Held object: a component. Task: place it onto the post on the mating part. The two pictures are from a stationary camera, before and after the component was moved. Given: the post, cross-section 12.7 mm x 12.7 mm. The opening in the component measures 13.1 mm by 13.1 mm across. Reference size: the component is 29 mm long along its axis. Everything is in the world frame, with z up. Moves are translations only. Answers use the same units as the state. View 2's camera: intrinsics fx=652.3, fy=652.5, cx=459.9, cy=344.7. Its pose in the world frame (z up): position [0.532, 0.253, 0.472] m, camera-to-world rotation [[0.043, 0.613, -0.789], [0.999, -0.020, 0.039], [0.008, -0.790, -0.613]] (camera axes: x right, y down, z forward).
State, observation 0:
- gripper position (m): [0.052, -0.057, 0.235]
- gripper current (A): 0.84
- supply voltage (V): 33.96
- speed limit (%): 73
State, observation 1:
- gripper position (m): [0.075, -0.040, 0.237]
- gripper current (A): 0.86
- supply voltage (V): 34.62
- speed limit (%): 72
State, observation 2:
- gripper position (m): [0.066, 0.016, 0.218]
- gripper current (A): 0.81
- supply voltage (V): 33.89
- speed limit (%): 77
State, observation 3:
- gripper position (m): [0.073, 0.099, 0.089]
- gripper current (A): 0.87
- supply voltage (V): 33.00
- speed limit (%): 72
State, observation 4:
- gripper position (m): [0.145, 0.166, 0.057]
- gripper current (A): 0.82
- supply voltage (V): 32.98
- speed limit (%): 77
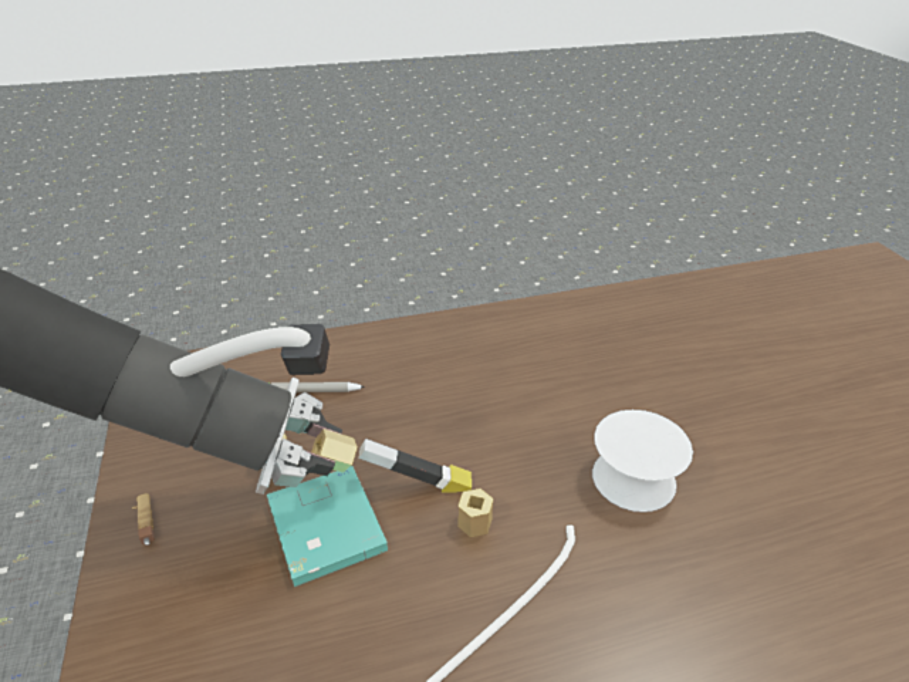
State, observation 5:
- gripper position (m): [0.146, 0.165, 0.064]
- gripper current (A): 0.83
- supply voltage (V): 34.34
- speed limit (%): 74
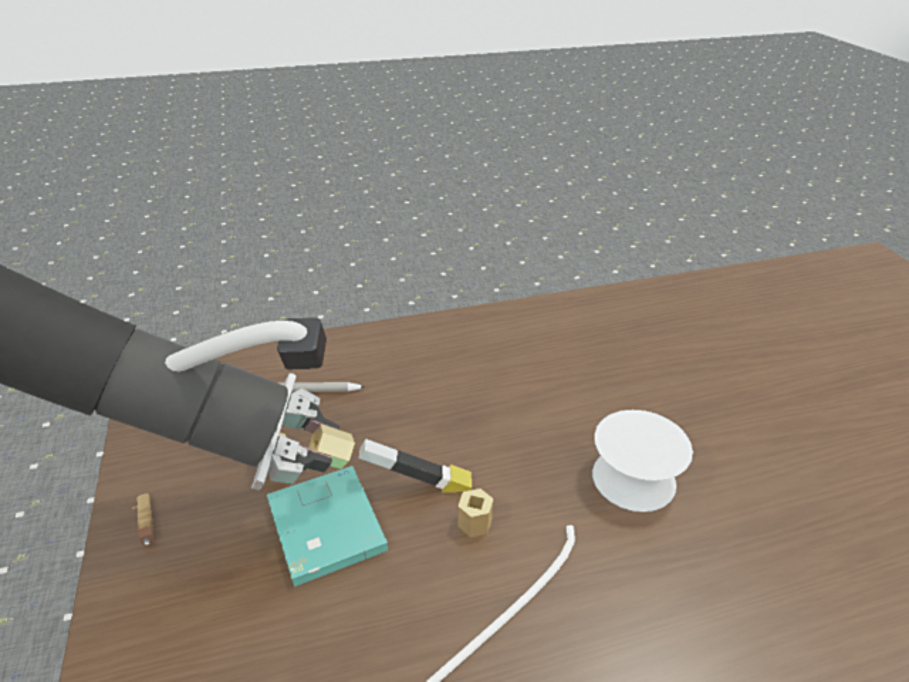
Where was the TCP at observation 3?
[0.073, 0.099, 0.089]
